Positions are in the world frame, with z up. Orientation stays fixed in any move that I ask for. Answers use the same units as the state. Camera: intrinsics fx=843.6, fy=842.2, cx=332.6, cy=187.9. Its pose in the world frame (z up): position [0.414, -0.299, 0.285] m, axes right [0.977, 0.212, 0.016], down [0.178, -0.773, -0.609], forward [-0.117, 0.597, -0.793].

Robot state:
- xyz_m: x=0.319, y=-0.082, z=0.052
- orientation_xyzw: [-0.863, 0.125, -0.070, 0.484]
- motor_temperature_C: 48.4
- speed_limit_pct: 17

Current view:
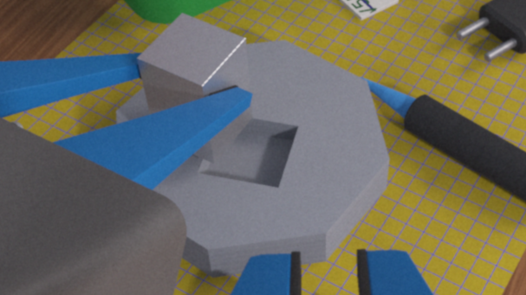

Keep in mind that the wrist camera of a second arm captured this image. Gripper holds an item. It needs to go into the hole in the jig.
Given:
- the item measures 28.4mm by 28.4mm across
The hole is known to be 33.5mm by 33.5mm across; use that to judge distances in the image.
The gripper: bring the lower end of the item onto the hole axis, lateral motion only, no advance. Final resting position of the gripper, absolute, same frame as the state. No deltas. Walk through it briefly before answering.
Now at x=0.319, y=-0.082, z=0.052
Move by x=0.019, y=-0.002, z=0.000
x: 0.319 + 0.019 = 0.338
y: -0.082 - 0.002 = -0.084
z: 0.052 + 0.000 = 0.052
Answer: x=0.338, y=-0.084, z=0.052
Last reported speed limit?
17%
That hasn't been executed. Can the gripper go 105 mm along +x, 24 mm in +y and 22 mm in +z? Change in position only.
x=0.105, y=0.024, z=0.022
